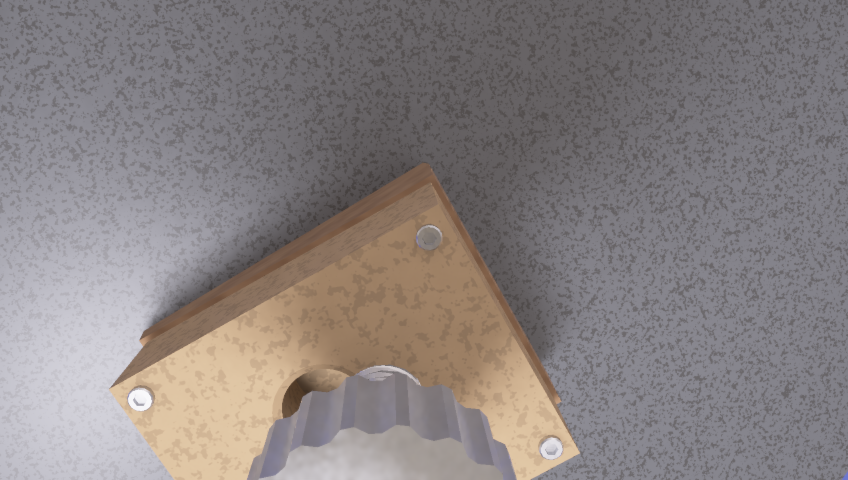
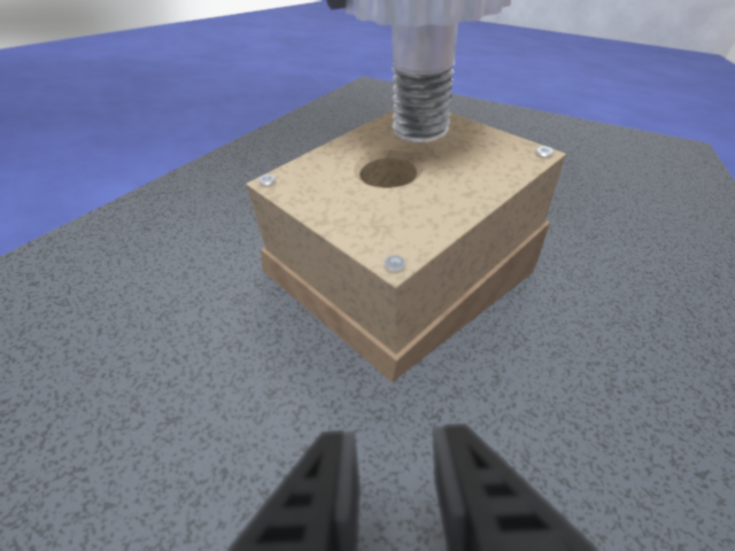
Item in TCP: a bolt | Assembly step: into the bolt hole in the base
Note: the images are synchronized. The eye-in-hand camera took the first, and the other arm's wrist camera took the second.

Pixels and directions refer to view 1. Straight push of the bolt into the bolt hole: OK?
Not yet. Shift the bolt 13.4 mm left and 7.6 mm farther from the camera. Then push it straight in.
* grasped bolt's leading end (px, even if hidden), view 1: (383, 403)
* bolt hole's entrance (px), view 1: (324, 412)
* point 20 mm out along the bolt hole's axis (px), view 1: (317, 453)
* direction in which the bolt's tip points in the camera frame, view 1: [-0.06, -0.24, 0.97]
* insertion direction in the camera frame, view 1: [-0.06, -0.24, 0.97]
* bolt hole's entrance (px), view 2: (388, 168)
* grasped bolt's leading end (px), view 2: (420, 129)
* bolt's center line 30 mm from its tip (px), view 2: (424, 37)
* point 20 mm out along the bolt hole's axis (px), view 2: (386, 113)
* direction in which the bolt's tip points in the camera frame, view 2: [0.06, 0.71, 0.71]
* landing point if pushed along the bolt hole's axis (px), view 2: (419, 152)
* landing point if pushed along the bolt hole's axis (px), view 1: (383, 387)
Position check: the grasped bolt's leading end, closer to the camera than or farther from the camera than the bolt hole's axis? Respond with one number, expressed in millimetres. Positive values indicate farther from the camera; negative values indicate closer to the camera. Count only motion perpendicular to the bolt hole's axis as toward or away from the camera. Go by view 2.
10.3
